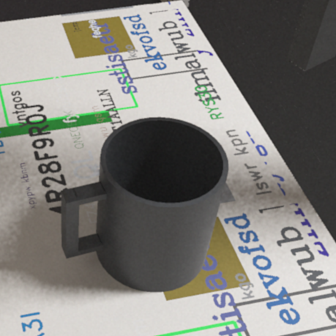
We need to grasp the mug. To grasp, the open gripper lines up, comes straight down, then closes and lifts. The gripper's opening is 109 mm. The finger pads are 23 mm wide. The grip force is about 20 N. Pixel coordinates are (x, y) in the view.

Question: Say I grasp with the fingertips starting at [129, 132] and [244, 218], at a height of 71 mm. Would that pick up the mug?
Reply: Yes.
